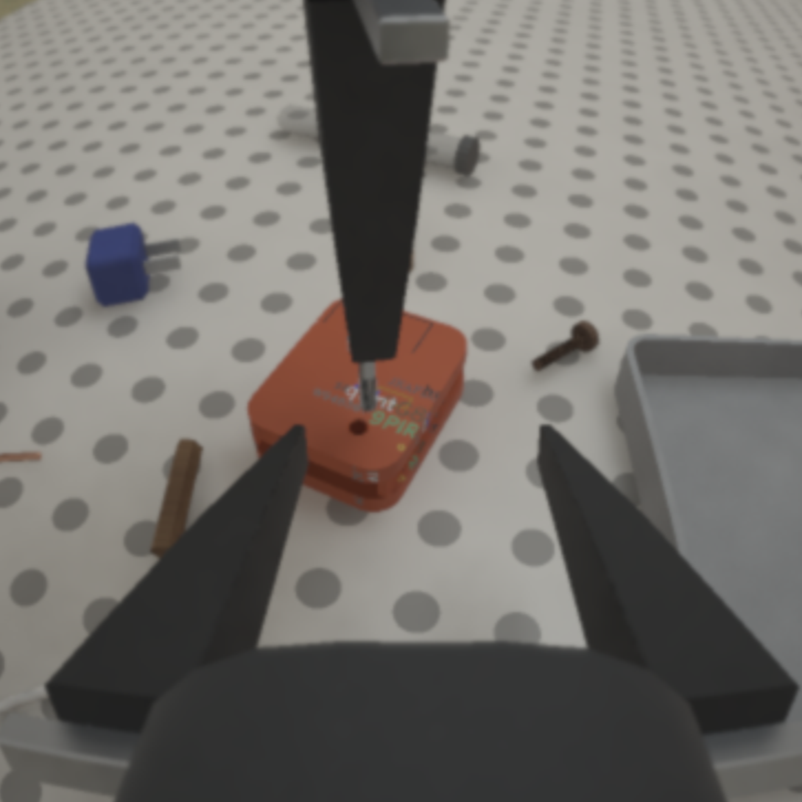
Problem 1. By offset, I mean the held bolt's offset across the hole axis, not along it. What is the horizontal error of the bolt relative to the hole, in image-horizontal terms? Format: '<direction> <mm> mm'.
right 3.4 mm
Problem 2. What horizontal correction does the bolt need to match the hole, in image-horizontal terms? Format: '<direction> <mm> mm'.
left 3.4 mm
